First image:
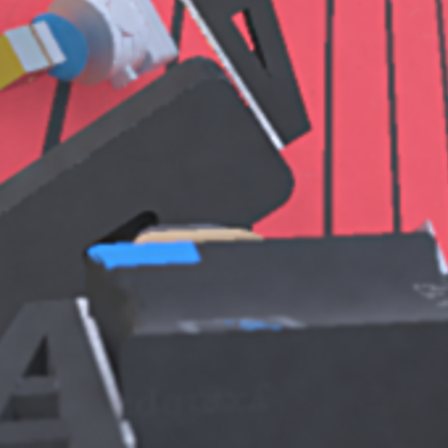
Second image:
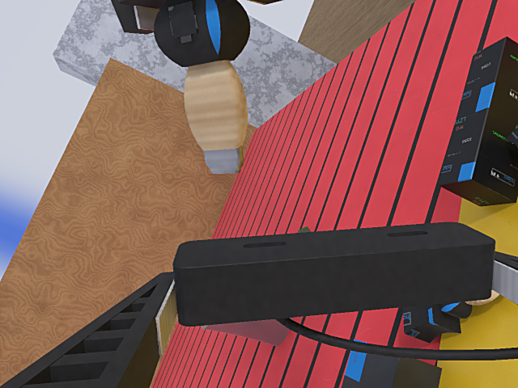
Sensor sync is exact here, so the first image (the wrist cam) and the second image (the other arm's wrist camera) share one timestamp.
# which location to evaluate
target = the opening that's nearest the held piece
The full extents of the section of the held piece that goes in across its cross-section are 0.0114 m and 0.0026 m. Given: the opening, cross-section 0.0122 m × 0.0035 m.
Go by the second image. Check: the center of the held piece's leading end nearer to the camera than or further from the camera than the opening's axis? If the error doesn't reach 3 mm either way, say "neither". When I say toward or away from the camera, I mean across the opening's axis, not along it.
Nearer
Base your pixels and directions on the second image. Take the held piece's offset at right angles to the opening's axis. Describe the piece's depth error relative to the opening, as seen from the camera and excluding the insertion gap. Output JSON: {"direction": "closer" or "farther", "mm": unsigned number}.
{"direction": "closer", "mm": 3.8}
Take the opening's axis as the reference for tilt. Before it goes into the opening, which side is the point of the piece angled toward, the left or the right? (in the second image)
It's angled toward the right.
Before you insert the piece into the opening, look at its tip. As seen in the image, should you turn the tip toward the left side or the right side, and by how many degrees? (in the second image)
The left side, 5 degrees
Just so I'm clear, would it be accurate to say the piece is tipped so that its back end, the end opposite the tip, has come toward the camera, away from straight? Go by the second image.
Yes
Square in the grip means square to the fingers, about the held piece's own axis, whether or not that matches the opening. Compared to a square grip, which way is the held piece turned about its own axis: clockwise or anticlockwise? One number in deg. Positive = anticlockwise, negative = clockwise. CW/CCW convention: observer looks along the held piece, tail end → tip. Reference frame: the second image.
-1
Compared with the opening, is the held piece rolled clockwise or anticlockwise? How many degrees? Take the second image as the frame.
Clockwise, 33°
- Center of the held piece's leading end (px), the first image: (180, 232)
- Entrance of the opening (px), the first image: (120, 240)
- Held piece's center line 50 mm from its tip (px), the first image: (283, 381)
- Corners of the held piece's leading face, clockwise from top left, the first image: (146, 226), (214, 223), (214, 239), (146, 242)
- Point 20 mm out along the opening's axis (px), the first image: (130, 293)
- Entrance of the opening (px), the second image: (264, 244)
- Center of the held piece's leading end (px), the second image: (226, 172)
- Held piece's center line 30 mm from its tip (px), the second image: (206, 51)
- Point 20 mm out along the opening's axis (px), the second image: (261, 174)
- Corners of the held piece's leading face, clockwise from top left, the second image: (211, 173), (215, 172), (241, 171), (237, 173)
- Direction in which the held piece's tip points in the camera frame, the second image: [0.14, 0.96, 0.24]
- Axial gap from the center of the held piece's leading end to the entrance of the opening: 21.5 mm
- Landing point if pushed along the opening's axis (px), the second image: (231, 251)
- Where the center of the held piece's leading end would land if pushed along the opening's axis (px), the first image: (164, 182)
